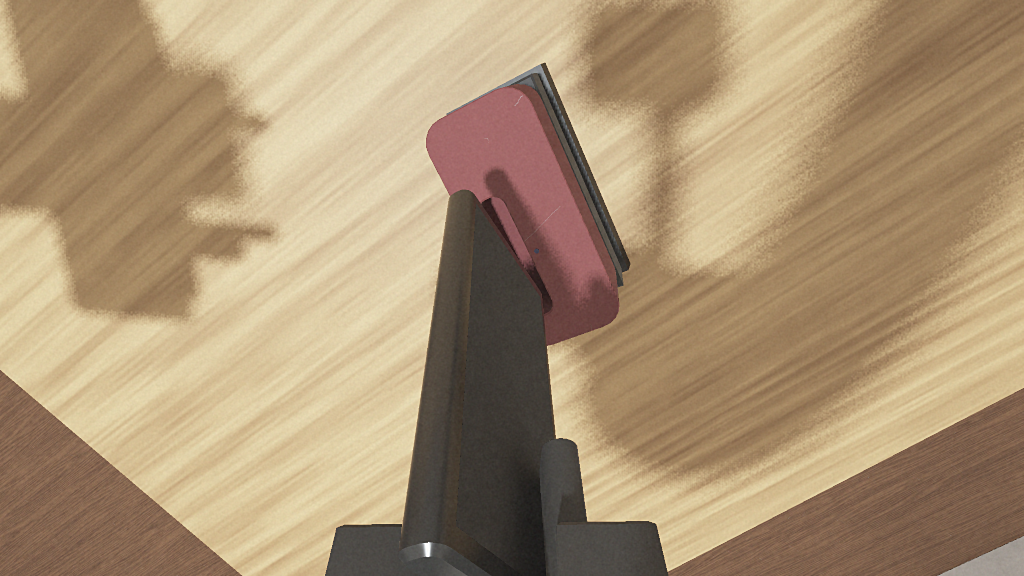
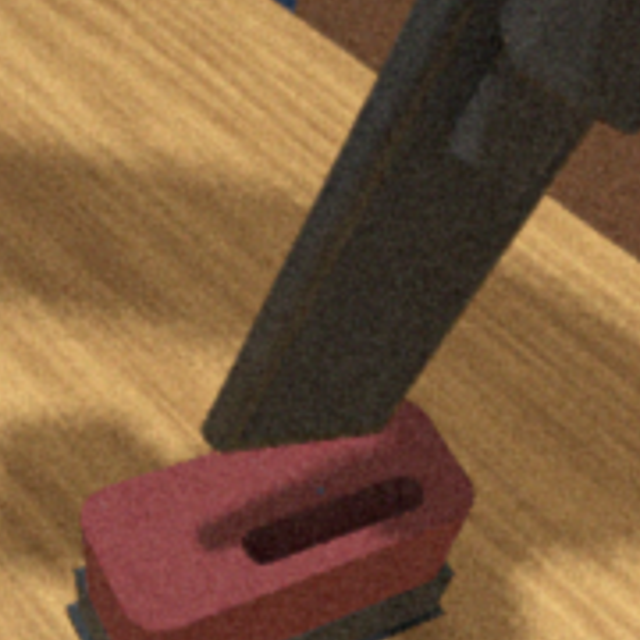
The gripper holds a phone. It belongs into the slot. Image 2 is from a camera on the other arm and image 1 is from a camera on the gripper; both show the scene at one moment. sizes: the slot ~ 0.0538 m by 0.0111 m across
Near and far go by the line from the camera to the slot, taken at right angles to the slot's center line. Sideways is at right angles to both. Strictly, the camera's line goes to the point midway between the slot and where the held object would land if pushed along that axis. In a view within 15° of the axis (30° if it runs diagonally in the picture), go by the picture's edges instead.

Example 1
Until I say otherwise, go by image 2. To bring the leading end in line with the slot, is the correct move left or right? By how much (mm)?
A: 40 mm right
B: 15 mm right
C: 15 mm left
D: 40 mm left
B
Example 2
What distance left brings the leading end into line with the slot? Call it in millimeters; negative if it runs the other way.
-15
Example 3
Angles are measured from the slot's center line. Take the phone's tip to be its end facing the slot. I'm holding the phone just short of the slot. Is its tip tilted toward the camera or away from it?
Toward the camera.
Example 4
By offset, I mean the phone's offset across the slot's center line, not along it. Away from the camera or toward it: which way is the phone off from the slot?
toward
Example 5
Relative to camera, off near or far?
Near
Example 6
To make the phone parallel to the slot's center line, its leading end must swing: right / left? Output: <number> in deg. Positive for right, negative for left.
14
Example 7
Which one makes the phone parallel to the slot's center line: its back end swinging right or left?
left
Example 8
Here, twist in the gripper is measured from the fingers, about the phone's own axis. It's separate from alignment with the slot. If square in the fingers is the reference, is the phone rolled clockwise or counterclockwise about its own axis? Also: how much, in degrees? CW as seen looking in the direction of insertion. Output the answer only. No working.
counterclockwise, 30°
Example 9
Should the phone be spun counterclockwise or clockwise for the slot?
Clockwise
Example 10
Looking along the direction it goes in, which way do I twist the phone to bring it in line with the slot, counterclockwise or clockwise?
Twist it 2° clockwise.
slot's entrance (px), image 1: [516, 259]
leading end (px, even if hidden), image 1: [498, 250]
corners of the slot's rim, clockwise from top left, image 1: [474, 205], [499, 193], [556, 309], [532, 318]
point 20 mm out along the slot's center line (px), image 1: [509, 277]
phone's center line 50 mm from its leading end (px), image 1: [498, 363]
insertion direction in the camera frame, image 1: [0.14, -0.39, 0.91]
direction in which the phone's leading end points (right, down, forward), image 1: [-0.02, -0.64, 0.77]
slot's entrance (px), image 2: [336, 517]
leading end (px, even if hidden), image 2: [294, 432]
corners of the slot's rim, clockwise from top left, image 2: [235, 533], [411, 470], [431, 502], [255, 568]
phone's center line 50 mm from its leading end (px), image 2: [401, 256]
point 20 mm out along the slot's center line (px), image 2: [350, 473]
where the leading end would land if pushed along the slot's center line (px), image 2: [276, 517]
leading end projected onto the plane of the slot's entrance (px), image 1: [513, 220]
